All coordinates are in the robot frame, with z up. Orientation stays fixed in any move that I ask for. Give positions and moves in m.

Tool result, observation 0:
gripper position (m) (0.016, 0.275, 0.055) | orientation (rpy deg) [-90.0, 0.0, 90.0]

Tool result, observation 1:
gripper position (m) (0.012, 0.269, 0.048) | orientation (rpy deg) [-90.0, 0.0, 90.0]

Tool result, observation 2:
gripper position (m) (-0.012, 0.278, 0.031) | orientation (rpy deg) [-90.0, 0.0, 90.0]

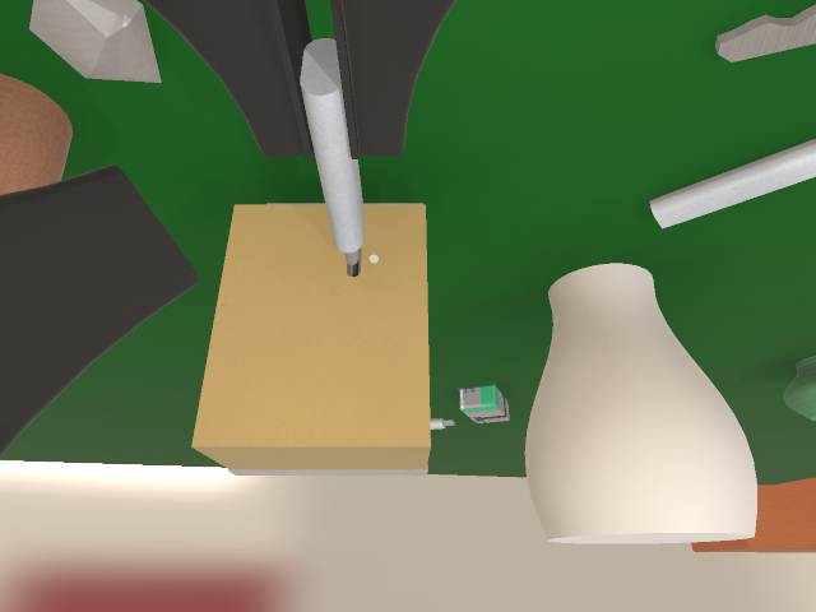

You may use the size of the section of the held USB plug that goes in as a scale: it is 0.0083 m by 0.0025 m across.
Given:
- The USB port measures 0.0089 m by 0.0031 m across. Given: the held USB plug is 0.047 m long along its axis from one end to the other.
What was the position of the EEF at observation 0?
(0.016, 0.275, 0.055)
